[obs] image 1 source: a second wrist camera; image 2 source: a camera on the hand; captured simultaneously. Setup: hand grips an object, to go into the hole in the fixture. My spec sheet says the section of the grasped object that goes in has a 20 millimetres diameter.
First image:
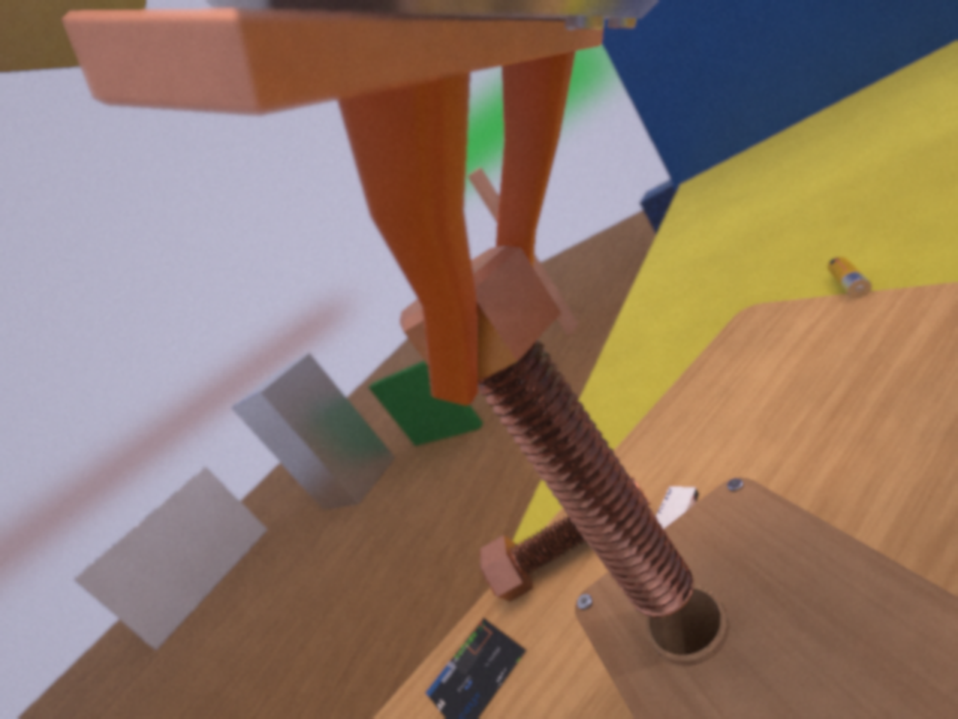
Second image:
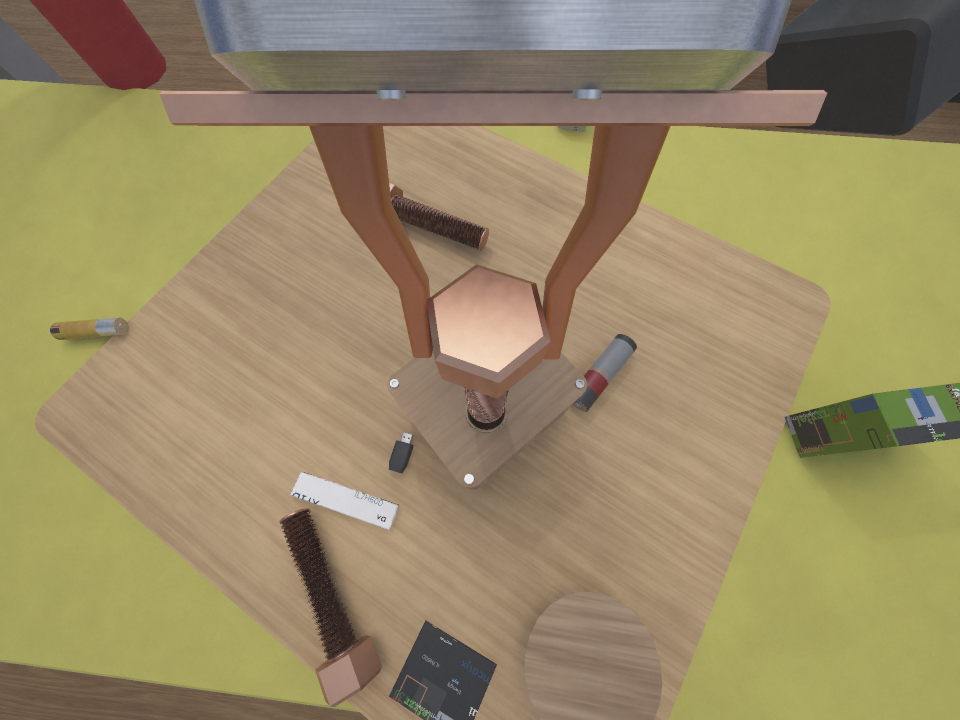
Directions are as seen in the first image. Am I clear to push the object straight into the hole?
Yes. It's lined up and straight, so push it straight in.
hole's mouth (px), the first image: x=683, y=619
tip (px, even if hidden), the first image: x=661, y=587
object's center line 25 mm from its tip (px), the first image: x=620, y=527
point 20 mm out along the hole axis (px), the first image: x=652, y=574
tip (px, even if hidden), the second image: x=486, y=405
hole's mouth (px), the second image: x=486, y=410
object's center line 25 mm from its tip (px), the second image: x=486, y=393
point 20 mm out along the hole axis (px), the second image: x=486, y=402
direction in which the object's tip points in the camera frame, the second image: [0.01, 0.33, 0.94]
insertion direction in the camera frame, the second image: [0.01, 0.33, 0.94]
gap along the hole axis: 14.4 mm
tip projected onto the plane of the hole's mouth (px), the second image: x=486, y=410
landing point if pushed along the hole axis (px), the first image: x=683, y=619

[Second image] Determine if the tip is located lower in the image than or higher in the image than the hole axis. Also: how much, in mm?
0.0 mm
